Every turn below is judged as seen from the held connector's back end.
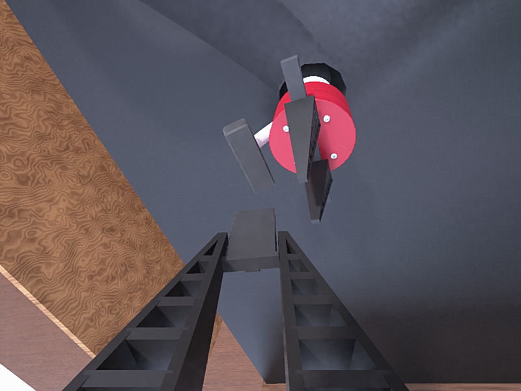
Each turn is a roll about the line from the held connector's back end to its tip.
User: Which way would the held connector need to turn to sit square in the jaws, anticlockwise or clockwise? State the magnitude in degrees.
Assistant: 6° clockwise
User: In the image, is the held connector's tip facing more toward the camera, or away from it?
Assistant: Away
